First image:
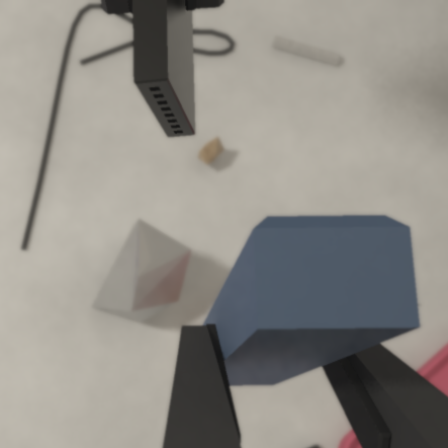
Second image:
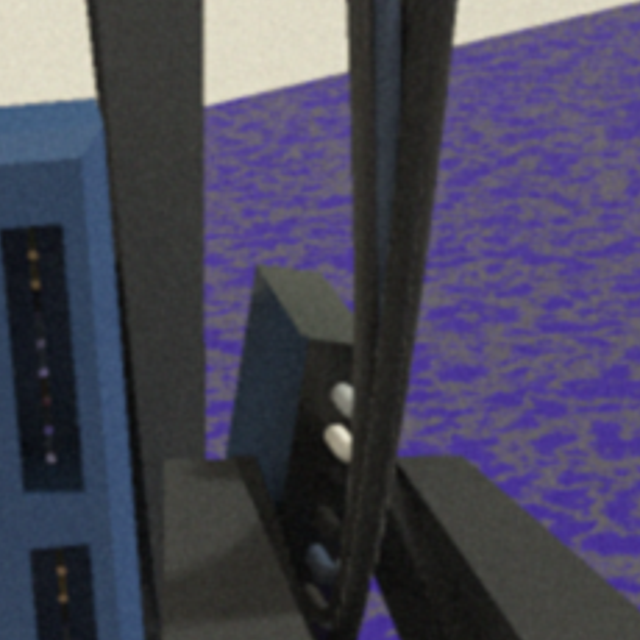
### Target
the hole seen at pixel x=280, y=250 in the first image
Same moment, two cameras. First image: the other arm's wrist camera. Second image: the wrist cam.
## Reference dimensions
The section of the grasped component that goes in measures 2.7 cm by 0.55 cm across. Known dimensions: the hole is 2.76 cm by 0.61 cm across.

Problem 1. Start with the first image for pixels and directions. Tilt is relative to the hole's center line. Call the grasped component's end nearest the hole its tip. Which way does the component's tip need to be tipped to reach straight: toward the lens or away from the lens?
Toward the lens, by 4°.
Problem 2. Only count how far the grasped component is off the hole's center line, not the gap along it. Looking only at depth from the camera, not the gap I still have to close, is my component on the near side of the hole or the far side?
It's on the near side.
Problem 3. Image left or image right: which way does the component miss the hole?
Image left
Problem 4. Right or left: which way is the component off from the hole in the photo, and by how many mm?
Left, 17.8 mm
